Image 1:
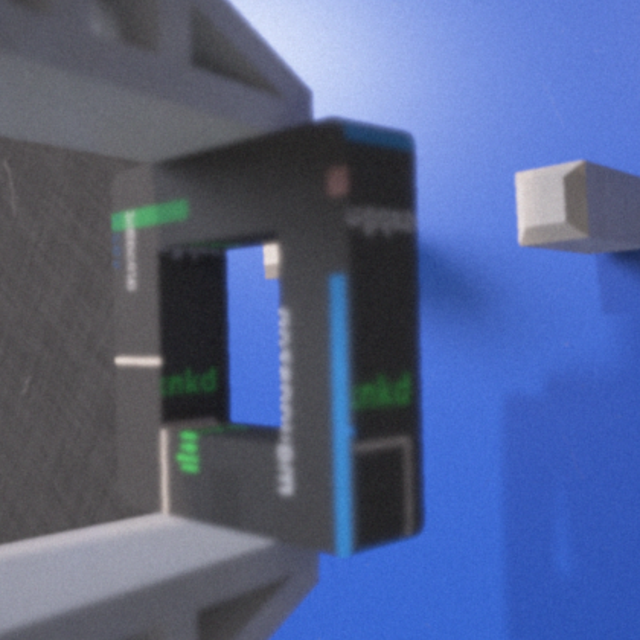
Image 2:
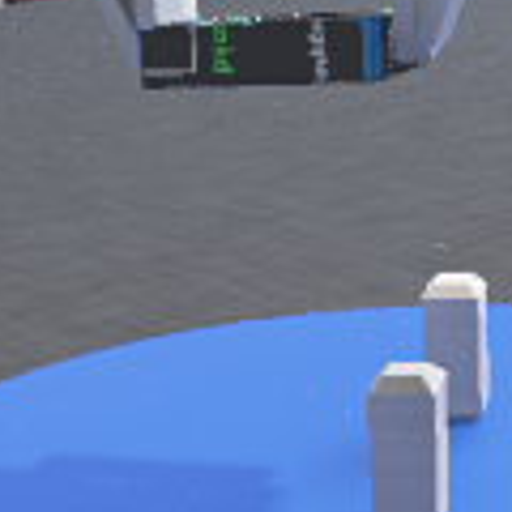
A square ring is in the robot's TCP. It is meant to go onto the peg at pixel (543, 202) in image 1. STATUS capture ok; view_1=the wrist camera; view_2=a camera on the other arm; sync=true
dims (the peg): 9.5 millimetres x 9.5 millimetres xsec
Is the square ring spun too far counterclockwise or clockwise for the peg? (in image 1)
Clockwise
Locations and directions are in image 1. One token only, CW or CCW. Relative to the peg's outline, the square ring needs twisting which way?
CCW
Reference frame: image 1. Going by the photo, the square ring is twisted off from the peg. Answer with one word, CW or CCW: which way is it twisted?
CW
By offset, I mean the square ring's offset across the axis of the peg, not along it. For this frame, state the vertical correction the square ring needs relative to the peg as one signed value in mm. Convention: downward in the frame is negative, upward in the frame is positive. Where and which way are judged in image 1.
+16.3 mm
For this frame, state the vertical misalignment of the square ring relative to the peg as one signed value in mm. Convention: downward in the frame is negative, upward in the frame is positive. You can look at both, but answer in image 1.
-16.3 mm
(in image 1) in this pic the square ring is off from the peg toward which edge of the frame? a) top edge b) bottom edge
b
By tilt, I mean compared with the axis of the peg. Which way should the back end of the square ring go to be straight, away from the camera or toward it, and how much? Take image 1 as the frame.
Toward the camera, 4 degrees.
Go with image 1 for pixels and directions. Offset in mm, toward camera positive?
-3.2 mm
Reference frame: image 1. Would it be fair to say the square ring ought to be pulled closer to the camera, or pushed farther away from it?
pulled
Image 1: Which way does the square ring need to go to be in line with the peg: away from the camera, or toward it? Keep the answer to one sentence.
It needs to go toward the camera.
